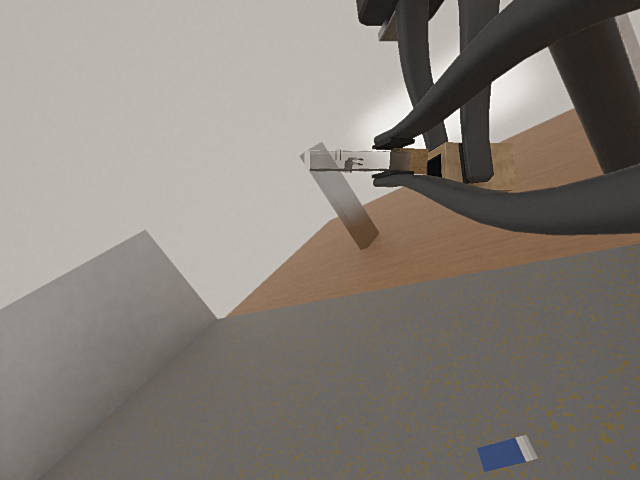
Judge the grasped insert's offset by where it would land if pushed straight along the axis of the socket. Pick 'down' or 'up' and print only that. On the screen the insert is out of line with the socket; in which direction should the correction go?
down
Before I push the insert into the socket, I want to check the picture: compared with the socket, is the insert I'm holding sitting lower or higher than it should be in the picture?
higher
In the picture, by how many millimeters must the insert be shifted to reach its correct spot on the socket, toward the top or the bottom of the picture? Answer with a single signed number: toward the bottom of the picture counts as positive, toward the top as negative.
+5.0 mm
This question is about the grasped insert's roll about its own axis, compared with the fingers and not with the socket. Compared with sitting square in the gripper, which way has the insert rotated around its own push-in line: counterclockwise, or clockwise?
It has rotated clockwise, by 10 degrees.
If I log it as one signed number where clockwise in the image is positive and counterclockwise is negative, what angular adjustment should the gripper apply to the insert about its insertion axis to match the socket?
-18°
